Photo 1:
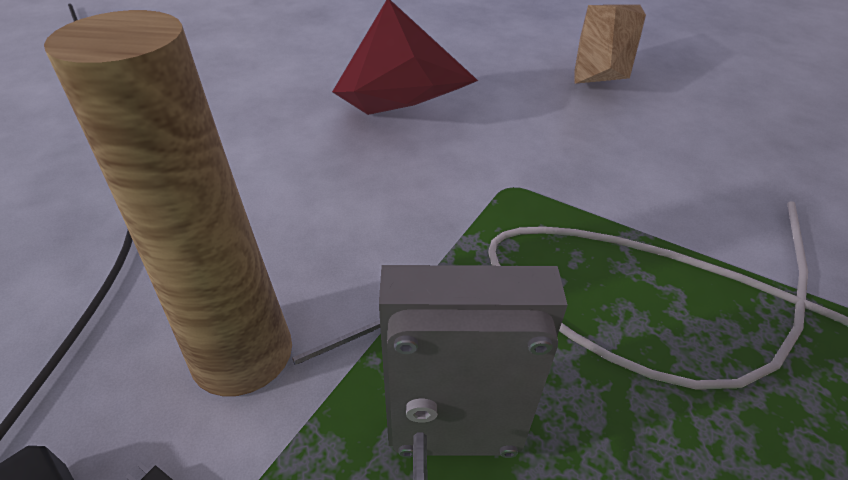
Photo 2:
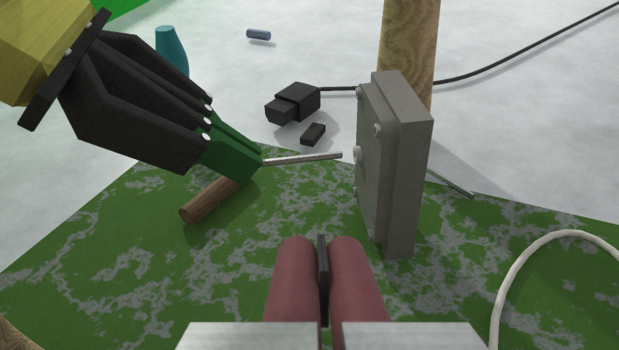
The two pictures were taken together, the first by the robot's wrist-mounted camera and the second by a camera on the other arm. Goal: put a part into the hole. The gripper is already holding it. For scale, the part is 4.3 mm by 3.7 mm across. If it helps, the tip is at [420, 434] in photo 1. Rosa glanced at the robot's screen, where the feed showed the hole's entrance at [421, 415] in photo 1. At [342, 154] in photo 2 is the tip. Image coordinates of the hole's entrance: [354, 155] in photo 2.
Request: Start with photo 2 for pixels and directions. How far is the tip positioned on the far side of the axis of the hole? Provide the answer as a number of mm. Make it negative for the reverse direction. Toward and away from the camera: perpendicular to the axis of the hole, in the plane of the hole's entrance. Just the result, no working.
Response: 0

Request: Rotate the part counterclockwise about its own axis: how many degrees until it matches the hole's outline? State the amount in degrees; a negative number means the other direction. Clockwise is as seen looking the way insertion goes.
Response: -0.6

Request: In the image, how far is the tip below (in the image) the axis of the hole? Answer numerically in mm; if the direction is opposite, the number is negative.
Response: -1

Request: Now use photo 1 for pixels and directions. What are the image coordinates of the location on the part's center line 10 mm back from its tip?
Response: [420, 466]

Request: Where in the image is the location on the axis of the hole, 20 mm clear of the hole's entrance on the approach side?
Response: [421, 477]

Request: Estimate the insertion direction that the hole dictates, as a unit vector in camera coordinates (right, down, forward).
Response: [0.00, -0.70, 0.72]

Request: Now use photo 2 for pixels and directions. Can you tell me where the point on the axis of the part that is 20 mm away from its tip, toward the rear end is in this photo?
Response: [307, 158]

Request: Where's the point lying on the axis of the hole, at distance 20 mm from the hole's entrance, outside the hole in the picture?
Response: [320, 158]

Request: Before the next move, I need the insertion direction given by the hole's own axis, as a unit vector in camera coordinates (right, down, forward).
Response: [0.99, -0.11, 0.09]

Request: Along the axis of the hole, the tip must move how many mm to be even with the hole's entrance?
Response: 7 mm

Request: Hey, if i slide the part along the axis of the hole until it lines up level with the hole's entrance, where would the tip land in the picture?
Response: [354, 153]

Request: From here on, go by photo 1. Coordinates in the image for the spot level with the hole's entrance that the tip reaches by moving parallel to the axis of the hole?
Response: [420, 413]
